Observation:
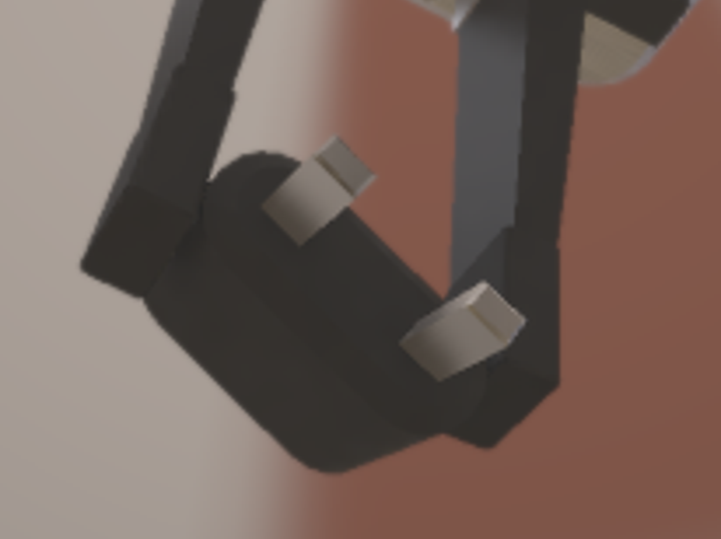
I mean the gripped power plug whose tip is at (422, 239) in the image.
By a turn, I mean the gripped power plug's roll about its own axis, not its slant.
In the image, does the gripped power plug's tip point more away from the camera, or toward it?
toward
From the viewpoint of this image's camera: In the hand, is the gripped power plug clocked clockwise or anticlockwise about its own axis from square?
clockwise
